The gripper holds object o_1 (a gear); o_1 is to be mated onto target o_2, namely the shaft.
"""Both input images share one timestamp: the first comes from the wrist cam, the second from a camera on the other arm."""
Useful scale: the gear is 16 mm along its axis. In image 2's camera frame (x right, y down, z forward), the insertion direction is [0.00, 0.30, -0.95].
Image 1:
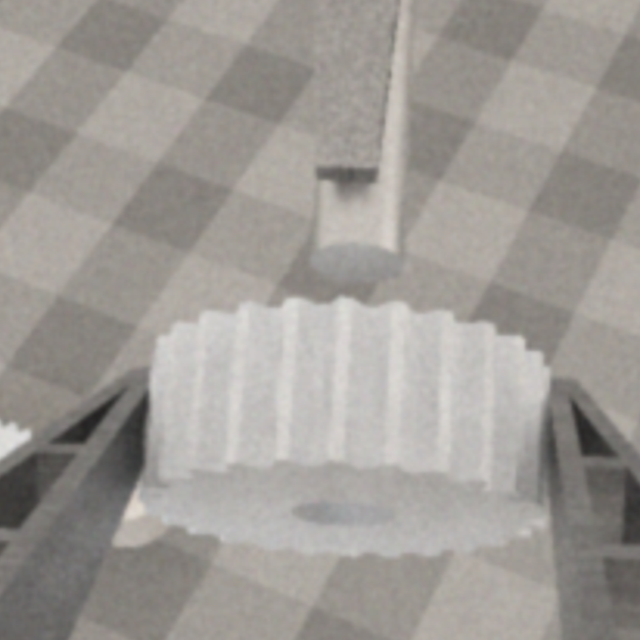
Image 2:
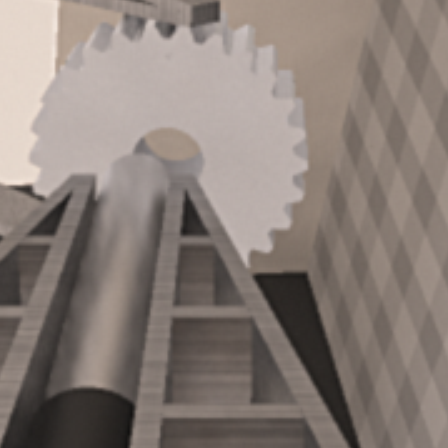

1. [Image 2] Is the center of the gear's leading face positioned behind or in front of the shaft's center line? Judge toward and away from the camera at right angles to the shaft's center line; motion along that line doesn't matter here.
in front
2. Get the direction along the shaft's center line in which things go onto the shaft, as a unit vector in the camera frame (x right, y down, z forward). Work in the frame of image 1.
[0.03, -0.91, 0.40]
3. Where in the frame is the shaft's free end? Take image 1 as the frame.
(357,263)
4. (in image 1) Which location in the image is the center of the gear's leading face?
(352,369)
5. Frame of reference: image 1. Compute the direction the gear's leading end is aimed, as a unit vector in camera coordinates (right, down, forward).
[0.03, -0.93, 0.36]
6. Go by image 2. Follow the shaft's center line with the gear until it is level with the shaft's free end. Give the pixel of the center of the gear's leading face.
(164,186)
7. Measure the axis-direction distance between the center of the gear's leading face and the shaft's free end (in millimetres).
10.8 mm
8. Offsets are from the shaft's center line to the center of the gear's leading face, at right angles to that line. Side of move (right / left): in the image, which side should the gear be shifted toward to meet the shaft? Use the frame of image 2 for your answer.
Left
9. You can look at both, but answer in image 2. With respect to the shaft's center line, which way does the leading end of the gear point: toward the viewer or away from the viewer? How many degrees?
away, 1 degree
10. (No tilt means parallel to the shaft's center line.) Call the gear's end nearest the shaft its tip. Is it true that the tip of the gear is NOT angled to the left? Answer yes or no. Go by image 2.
no
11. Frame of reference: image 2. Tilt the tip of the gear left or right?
Right
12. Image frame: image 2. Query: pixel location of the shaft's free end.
(137,187)
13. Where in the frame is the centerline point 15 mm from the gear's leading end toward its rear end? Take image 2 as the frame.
(175,131)
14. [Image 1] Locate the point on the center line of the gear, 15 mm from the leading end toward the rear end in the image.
(344,504)
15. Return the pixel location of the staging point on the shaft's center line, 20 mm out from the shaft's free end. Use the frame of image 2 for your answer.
(145,142)
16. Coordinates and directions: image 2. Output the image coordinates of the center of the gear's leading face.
(167,161)
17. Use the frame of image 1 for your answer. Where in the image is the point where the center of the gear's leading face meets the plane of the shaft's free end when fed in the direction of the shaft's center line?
(357,278)
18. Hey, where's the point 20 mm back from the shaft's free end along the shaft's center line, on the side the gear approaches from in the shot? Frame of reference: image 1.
(347,438)
